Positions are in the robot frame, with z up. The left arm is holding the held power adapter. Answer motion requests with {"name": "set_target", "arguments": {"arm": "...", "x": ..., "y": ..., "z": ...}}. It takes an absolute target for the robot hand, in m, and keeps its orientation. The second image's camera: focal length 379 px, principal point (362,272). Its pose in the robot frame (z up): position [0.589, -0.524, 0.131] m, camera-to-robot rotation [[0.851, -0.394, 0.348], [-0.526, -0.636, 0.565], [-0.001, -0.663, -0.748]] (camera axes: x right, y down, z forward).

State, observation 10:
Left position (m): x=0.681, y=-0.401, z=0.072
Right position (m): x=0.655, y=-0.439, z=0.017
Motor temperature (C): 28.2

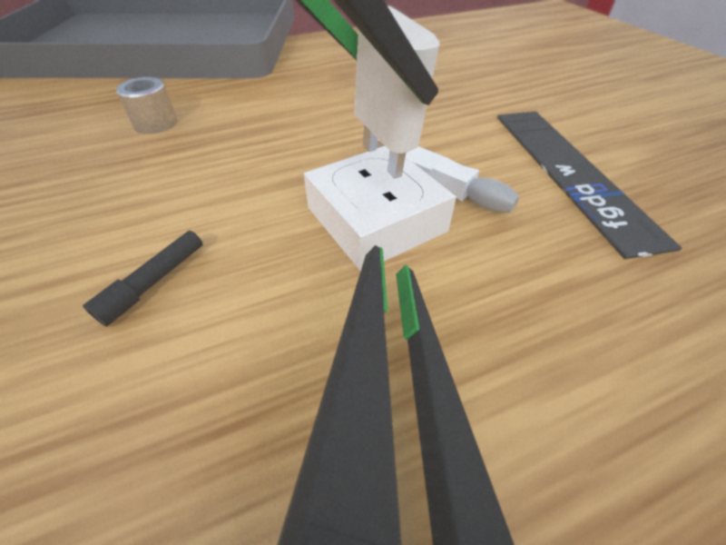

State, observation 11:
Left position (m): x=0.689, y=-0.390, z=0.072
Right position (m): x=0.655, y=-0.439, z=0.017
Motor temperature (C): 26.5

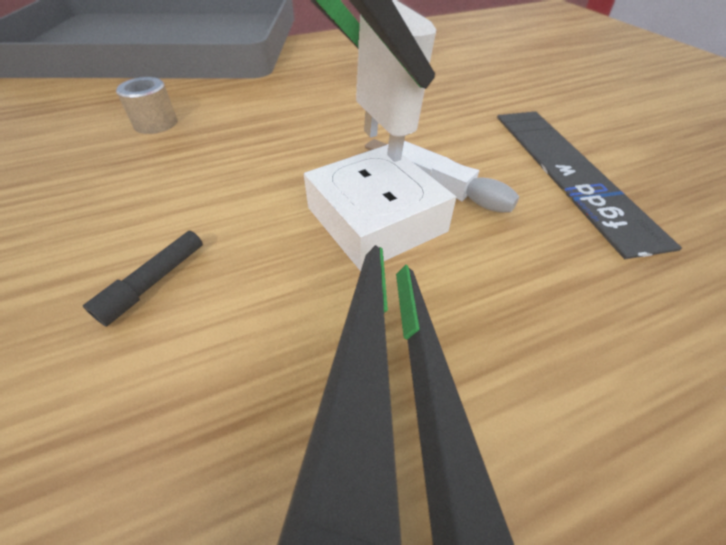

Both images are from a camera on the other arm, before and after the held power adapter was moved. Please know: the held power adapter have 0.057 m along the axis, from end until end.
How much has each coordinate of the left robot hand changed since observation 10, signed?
x=0.008, y=0.011, z=0.000
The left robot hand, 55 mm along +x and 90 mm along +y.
{"name": "set_target", "arguments": {"arm": "left", "x": 0.744, "y": -0.300, "z": 0.072}}
